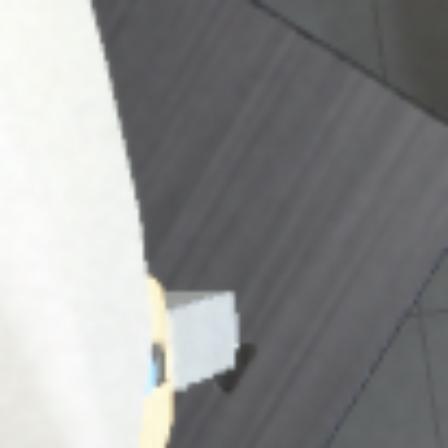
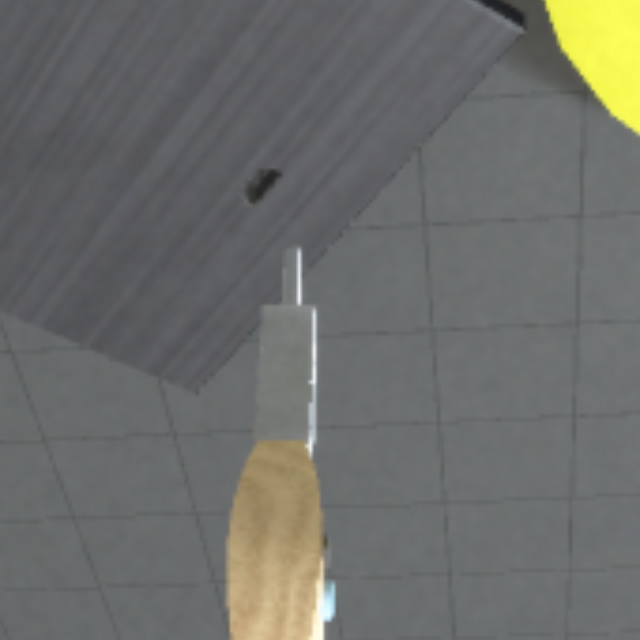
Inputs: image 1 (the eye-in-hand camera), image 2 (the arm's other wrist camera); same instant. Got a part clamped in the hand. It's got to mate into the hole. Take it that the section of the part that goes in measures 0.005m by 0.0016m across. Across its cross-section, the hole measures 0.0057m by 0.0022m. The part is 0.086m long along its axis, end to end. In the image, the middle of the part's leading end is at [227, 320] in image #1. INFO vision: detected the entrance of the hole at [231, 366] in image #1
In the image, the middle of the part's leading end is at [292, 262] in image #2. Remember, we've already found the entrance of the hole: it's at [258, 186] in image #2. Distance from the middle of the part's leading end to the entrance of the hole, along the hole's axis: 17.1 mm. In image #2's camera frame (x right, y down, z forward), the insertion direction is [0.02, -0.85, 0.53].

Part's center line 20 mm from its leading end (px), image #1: [161, 343]
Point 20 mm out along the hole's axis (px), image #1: [172, 392]
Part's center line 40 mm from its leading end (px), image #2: [277, 598]
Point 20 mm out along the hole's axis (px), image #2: [250, 325]
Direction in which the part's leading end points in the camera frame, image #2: [0.02, -0.85, 0.53]
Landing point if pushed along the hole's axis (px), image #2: [298, 143]
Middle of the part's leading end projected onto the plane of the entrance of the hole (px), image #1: [273, 304]
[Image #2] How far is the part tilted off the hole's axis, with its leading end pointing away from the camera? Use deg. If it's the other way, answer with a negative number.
0
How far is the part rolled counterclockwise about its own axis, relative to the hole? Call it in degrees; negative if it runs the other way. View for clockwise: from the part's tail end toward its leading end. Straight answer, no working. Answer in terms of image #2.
33
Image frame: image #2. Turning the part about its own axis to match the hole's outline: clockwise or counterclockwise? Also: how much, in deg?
Clockwise, 33°
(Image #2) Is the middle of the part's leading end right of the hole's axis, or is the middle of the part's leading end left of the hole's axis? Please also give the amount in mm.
Right, 3.9 mm
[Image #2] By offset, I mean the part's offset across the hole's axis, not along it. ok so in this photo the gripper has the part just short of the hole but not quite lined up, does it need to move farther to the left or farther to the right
farther to the left
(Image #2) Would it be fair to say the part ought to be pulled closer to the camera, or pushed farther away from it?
pushed
